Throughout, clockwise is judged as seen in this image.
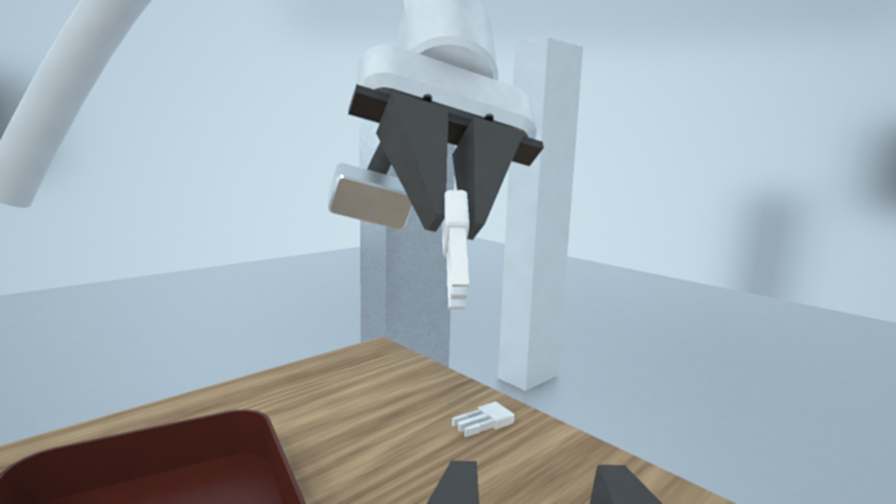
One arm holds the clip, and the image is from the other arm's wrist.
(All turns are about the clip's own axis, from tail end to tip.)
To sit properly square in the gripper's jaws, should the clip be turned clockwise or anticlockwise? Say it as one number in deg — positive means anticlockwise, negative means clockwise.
-19
